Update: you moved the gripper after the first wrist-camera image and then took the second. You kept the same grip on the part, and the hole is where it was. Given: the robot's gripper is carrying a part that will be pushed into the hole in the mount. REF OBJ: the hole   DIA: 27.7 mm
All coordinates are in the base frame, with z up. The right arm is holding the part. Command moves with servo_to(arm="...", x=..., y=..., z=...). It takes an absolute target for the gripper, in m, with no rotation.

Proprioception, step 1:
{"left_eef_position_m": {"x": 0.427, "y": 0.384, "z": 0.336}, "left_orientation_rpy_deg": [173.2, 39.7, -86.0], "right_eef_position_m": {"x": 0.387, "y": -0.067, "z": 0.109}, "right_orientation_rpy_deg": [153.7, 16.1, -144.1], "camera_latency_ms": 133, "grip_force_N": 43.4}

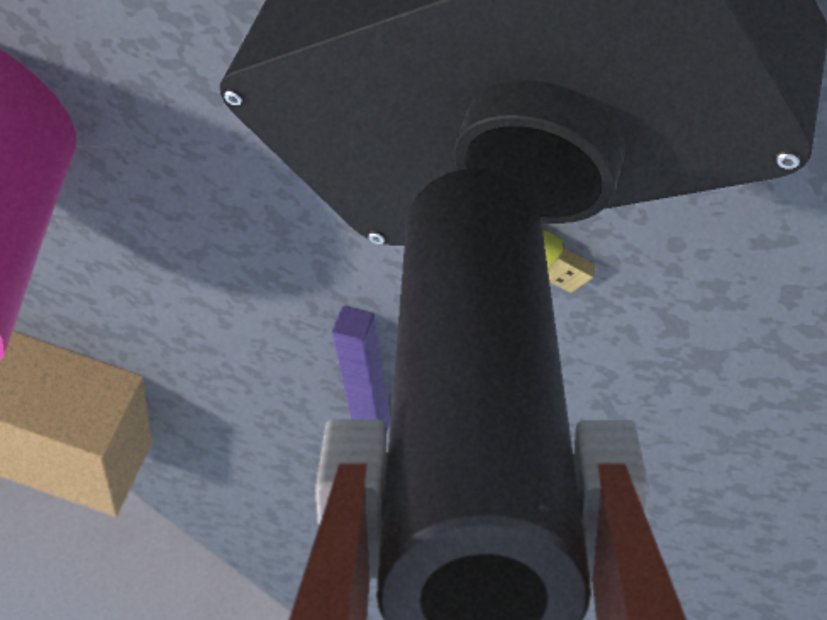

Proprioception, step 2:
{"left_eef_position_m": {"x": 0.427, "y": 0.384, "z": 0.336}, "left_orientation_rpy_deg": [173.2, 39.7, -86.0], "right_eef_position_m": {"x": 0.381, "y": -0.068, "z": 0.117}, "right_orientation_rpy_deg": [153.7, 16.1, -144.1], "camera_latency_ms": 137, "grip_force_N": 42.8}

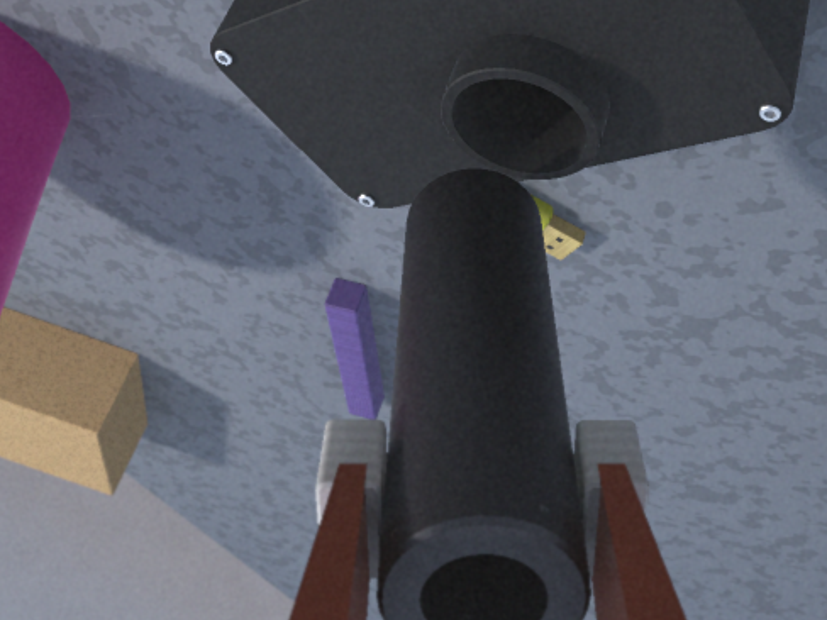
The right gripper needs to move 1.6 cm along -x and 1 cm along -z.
servo_to(arm="right", x=0.365, y=-0.068, z=0.107)
